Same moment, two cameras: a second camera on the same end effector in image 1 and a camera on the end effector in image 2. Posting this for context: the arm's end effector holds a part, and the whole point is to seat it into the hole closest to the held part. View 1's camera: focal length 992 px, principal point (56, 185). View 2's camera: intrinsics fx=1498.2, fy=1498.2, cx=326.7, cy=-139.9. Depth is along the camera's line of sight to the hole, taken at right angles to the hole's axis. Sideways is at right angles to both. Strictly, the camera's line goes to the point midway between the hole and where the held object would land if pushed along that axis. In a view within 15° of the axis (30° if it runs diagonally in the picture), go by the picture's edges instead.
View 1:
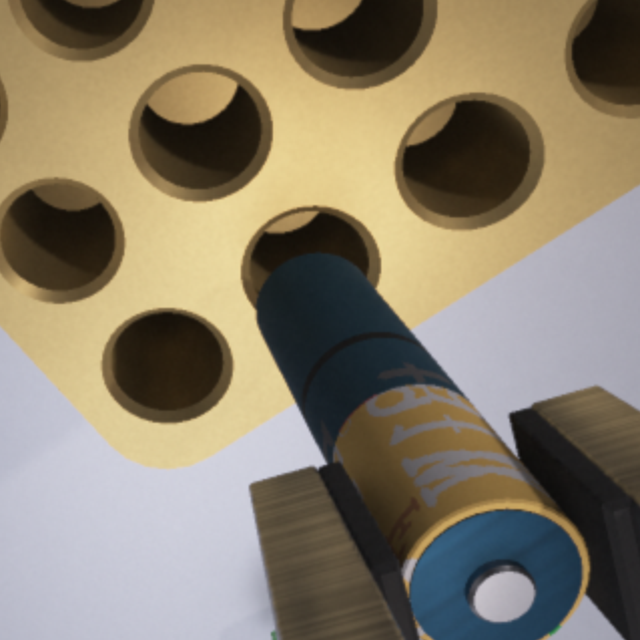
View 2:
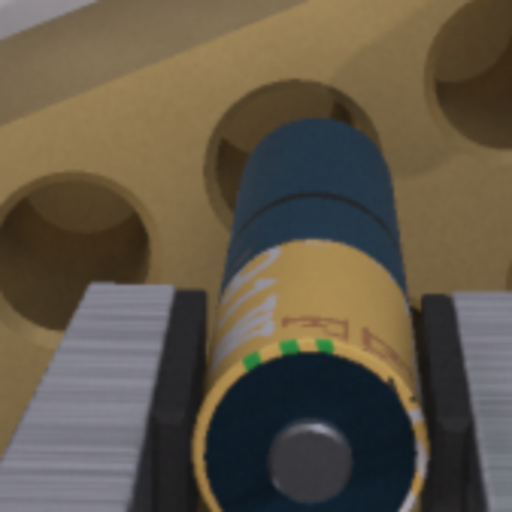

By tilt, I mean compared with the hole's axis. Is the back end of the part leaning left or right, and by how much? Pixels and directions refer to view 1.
Right, 6°
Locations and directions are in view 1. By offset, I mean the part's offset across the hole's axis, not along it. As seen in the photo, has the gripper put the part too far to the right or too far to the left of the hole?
It has put it too far to the left.
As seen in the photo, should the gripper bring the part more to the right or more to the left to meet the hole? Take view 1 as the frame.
It should bring it more to the right.
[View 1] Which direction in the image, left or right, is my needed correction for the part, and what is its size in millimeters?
Right, 1.3 mm
